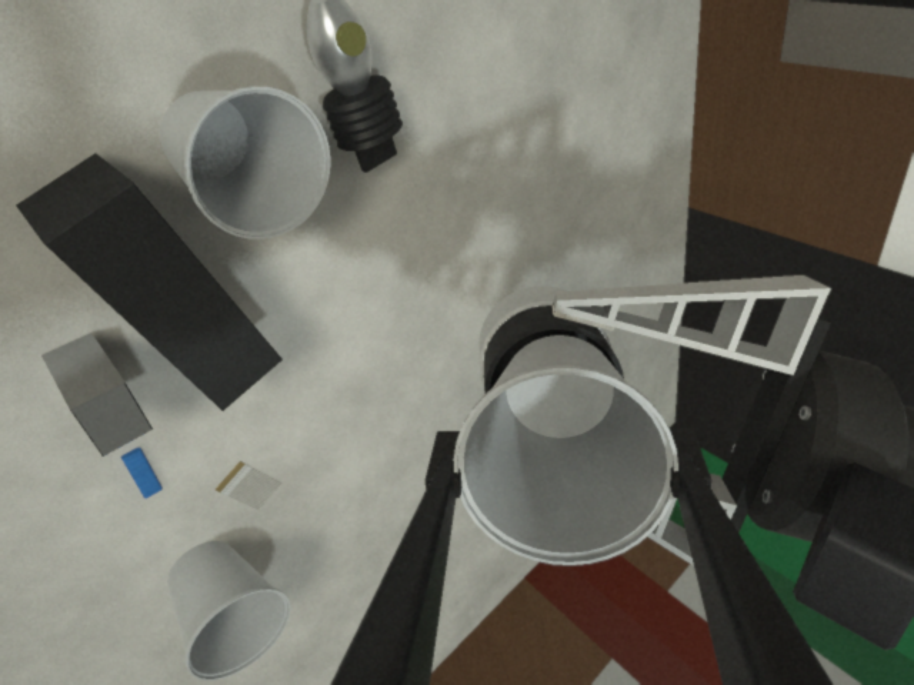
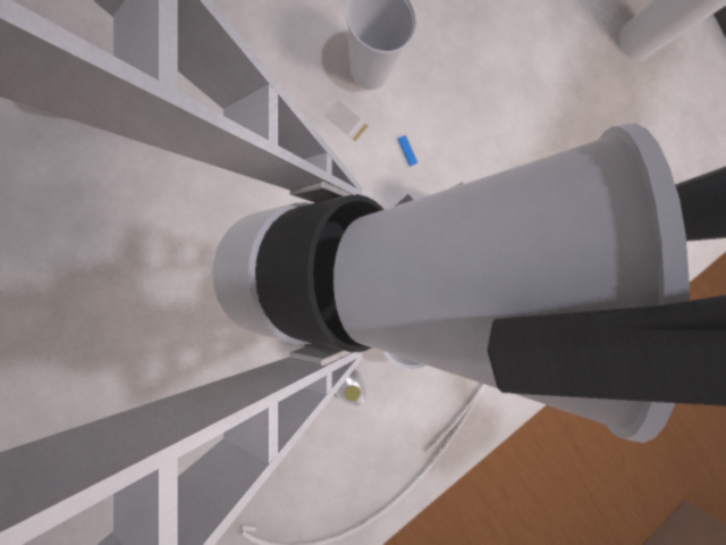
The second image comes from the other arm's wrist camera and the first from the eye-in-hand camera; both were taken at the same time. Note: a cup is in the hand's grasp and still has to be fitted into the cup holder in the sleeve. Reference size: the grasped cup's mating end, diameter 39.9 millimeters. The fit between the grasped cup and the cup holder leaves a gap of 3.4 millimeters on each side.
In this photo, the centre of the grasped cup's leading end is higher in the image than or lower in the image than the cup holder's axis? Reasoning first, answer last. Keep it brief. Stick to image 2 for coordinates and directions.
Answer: Leading end at (371, 280), cup holder at (366, 273)
Gap along the axis ≈ 2.5 mm
Pushed straight in, it lands at (365, 280)
Its miss has a component of 6.7 px toward the bottom of the picture
Scale that way ≈ 3.07 px/mm
Offset = 6.7 / 3.07 = 2.2 mm
Answer: Lower

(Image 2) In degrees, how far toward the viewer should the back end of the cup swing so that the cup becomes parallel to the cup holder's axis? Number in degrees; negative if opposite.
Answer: 7

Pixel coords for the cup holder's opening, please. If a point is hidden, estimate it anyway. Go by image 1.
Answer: (554, 390)

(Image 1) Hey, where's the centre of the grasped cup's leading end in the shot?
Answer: (559, 388)

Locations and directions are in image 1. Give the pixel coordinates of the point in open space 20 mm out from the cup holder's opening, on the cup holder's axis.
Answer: (562, 415)

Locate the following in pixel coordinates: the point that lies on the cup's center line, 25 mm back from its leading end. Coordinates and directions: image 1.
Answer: (560, 419)

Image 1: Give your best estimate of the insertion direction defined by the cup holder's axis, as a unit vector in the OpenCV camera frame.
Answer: [0.00, -0.31, 0.95]

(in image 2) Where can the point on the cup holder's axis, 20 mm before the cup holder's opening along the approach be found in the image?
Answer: (423, 273)

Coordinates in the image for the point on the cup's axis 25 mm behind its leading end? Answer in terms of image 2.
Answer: (452, 280)

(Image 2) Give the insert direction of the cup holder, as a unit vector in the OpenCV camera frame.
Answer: [-0.79, 0.00, 0.61]

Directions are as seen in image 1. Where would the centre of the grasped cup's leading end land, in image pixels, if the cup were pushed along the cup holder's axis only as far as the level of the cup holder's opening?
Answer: (558, 386)
